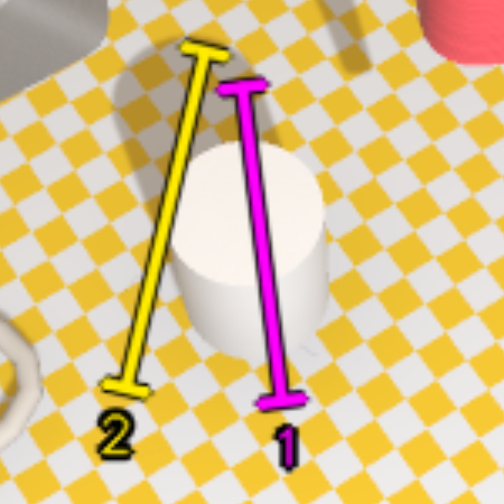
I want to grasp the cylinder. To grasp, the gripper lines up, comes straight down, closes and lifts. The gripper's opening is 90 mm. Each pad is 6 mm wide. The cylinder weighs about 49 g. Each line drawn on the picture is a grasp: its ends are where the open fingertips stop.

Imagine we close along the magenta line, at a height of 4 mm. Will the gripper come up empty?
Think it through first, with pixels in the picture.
Open fingertips: (242, 87) and (282, 401)
Way in: clear.
The fingers overlap it by 44 mm from their tips.
Width at the pads: 37 mm
Once gripped, the pads press on it head-on.
Weight: about 49 g
Center of mass: (250, 253), 3 mm horizontally from the middle of where it's gripped
The pads can hold that.
Answer: No.
